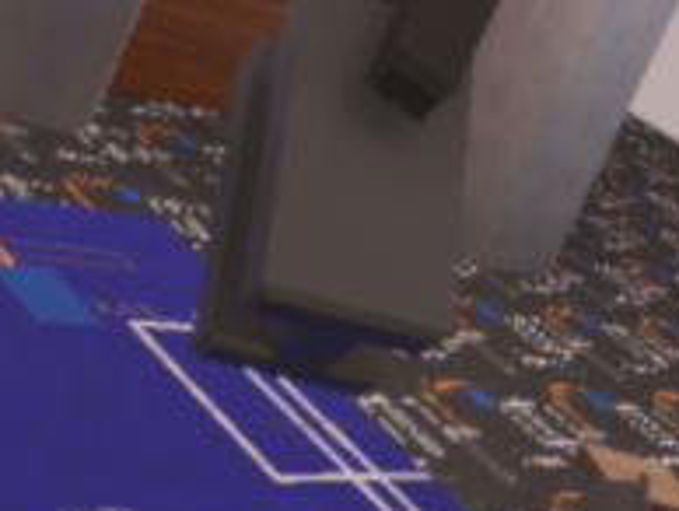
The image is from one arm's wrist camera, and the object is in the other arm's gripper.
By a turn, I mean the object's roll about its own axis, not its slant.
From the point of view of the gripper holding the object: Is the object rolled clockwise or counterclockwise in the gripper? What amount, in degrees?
clockwise, 8°

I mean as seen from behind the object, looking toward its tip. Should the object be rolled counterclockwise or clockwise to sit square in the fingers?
counterclockwise

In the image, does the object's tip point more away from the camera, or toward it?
toward
